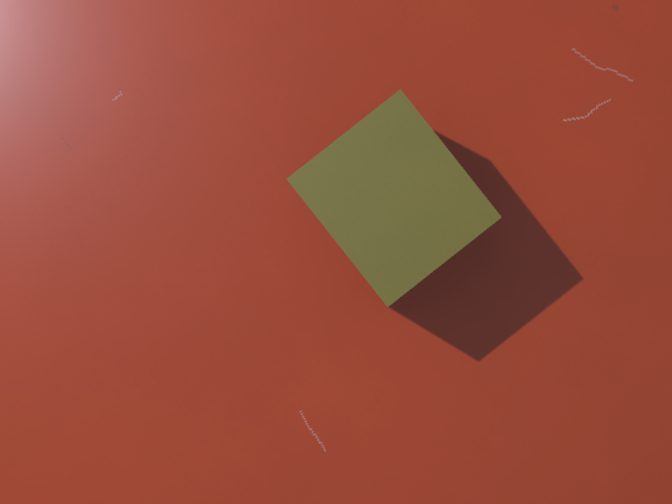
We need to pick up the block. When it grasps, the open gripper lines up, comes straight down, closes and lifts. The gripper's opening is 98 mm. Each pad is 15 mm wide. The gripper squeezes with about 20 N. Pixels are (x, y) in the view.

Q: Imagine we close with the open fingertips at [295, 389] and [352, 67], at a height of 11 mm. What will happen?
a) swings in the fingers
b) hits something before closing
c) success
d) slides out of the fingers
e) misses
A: d
